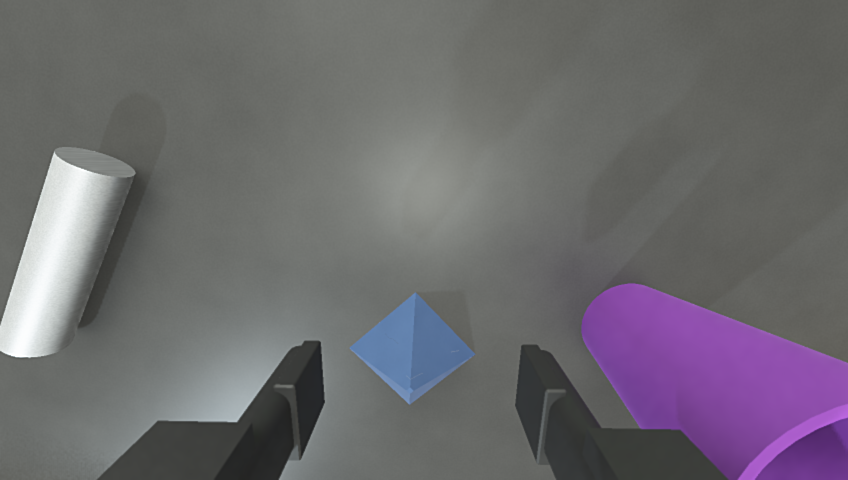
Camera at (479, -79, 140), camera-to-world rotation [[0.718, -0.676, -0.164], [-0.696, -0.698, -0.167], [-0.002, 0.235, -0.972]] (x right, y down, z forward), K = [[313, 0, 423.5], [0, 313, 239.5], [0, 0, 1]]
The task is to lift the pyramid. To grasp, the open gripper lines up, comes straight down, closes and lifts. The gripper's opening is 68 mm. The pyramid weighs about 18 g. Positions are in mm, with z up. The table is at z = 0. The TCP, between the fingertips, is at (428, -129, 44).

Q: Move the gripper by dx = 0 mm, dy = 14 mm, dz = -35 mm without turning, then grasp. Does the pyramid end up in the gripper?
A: No.

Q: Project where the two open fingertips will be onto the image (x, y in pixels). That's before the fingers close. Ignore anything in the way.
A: (325, 302) and (475, 305)

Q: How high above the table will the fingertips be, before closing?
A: 9 mm
